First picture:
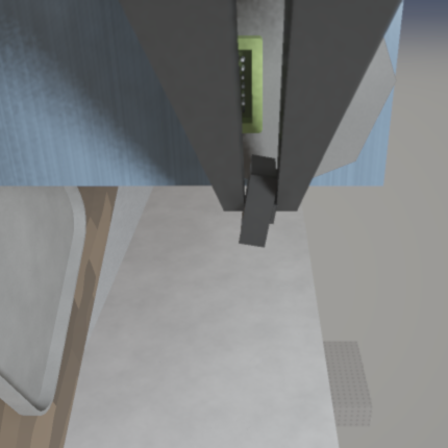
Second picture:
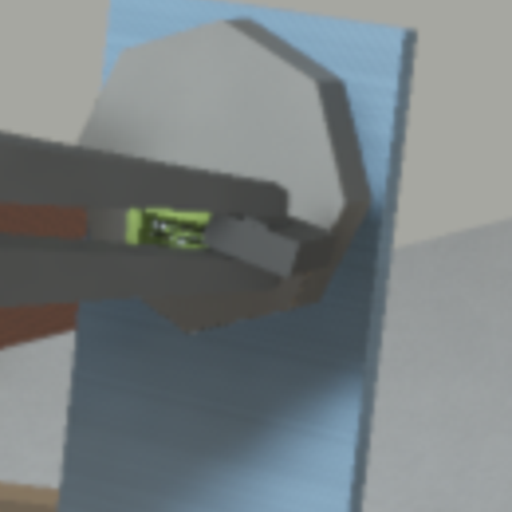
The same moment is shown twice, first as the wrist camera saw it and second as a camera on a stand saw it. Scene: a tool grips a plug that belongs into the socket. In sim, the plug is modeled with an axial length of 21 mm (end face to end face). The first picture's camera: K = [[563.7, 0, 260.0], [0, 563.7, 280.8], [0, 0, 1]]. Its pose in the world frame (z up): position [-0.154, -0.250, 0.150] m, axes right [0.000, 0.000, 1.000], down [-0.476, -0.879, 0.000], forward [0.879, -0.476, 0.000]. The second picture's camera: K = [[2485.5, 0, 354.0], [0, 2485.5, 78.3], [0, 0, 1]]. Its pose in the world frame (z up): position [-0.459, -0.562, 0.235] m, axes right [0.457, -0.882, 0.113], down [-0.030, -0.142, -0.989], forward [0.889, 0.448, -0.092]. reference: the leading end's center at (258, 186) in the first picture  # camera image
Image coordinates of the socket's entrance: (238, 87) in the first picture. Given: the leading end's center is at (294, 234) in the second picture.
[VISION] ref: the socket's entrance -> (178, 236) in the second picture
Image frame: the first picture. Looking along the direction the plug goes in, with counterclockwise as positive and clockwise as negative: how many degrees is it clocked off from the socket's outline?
-10.1°
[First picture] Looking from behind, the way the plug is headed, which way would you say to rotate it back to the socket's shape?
Counterclockwise.
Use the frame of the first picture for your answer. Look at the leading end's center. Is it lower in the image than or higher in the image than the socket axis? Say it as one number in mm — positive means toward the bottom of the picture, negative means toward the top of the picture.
30
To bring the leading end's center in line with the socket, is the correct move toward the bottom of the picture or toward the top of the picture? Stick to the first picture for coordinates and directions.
Up
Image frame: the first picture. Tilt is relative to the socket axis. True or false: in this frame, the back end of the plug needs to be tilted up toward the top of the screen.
True
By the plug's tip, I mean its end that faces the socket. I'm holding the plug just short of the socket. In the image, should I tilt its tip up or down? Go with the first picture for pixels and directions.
Down
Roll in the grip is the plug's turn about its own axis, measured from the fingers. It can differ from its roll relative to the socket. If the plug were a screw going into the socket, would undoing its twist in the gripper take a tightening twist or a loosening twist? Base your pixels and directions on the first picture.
It would take a loosening twist of 10.1 degrees.
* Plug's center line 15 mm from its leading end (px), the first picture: (258, 204)
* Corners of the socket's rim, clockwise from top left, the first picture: (223, 49), (252, 49), (252, 123), (225, 123)
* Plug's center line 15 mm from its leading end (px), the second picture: (263, 240)
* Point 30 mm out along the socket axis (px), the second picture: (106, 248)
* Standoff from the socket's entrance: 2 mm
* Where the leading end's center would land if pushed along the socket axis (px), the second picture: (298, 233)
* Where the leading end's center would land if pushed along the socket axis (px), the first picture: (258, 184)
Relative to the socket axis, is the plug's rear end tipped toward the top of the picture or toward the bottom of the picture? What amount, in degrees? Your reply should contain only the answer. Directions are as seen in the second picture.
0.6 degrees down
